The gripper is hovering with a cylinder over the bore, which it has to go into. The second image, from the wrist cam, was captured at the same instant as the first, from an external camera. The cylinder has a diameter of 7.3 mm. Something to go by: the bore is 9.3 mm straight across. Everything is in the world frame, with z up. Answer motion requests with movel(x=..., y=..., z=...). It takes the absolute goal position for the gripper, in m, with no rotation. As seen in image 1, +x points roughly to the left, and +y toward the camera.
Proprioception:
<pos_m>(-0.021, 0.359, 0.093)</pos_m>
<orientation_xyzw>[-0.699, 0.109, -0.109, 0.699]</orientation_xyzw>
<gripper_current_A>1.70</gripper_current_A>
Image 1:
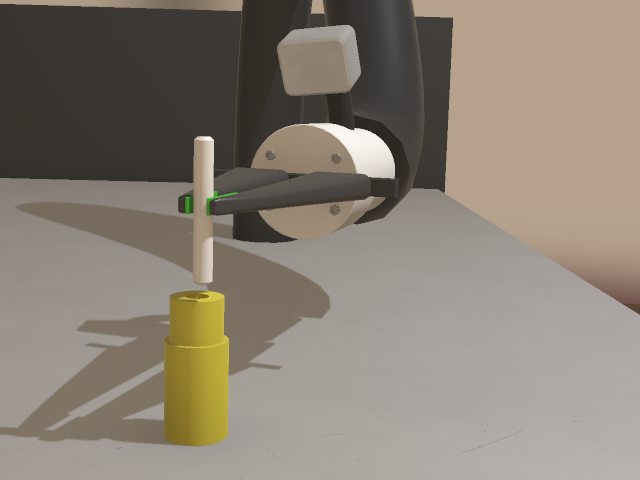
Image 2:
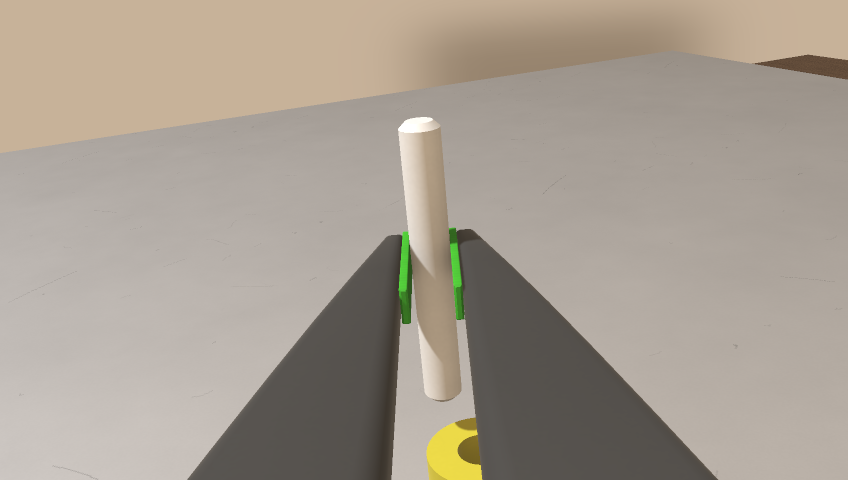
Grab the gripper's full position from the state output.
(-0.021, 0.359, 0.093)
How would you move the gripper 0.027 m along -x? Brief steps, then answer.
Now at (-0.021, 0.359, 0.093)
Move by (-0.027, 0.000, 0.000)
x: -0.021 - 0.027 = -0.048
y: 0.359 + 0.000 = 0.359
z: 0.093 + 0.000 = 0.093
Answer: movel(x=-0.048, y=0.359, z=0.093)
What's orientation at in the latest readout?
[-0.699, 0.109, -0.109, 0.699]
